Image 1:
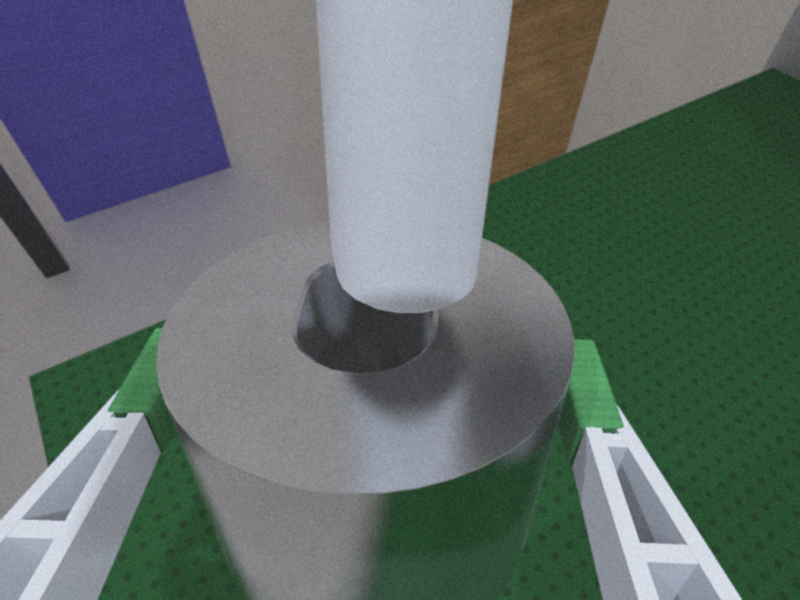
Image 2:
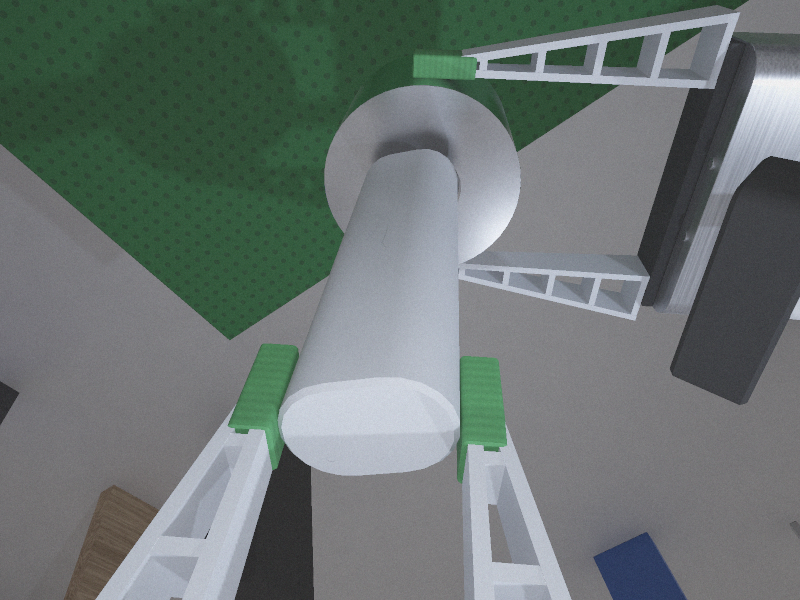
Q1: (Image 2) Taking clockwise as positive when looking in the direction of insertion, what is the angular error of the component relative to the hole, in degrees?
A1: -14°
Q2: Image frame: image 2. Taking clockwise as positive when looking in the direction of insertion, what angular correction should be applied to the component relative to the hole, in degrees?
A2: 14°
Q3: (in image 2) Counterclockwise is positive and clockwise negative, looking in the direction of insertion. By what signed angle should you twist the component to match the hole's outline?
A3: -14°
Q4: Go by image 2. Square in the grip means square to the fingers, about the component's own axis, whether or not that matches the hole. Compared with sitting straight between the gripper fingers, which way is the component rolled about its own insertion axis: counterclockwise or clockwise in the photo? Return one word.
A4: counterclockwise
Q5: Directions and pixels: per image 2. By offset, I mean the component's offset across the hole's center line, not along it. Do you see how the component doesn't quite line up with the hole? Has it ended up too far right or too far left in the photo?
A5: It's ended up too far left.
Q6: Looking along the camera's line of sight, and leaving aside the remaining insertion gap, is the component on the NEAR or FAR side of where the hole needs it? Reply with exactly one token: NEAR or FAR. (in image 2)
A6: NEAR
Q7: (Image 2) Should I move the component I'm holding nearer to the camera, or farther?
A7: I should move it farther.
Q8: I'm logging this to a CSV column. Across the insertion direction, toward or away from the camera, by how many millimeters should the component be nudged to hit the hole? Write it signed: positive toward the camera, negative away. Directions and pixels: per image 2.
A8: -7.3
